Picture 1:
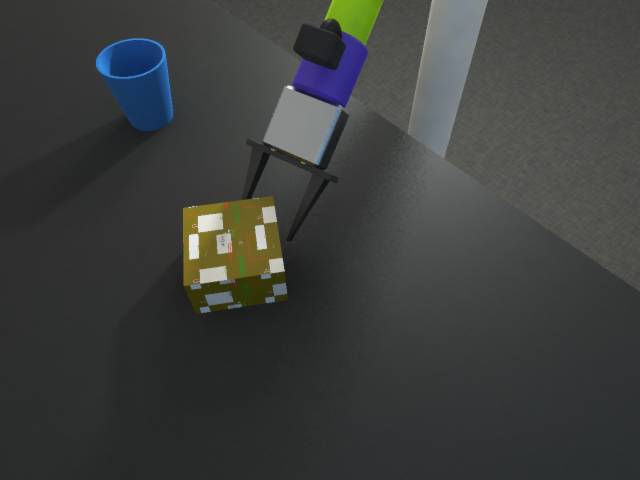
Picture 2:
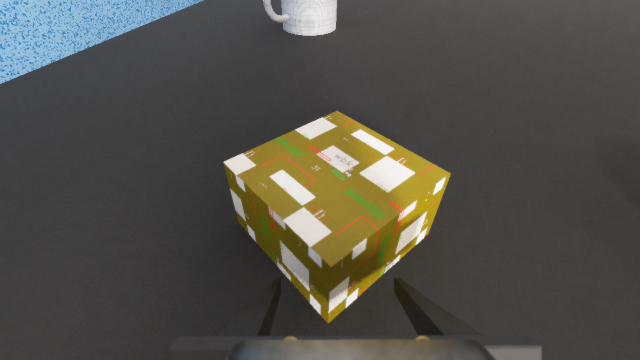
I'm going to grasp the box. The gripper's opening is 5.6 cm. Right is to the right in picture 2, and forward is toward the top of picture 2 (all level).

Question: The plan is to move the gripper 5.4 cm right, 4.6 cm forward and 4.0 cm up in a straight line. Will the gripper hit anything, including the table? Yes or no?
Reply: Yes
